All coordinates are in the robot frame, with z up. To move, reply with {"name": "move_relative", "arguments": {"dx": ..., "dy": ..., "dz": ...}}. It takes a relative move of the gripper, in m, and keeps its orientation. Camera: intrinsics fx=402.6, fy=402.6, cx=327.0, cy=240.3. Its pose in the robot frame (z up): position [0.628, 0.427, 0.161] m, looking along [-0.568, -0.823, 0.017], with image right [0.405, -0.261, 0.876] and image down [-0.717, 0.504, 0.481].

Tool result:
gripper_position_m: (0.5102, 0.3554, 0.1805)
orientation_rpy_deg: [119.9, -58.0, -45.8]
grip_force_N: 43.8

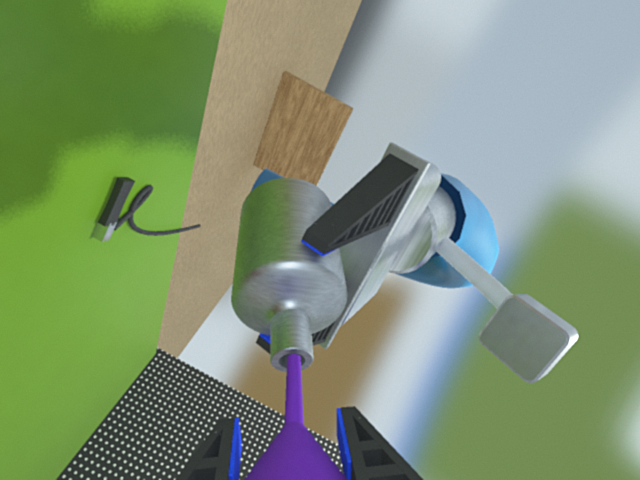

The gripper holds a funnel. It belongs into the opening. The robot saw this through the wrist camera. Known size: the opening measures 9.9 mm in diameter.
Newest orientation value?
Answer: [119.9, -58.0, -45.8]

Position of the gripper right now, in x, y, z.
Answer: (0.5102, 0.3554, 0.1805)
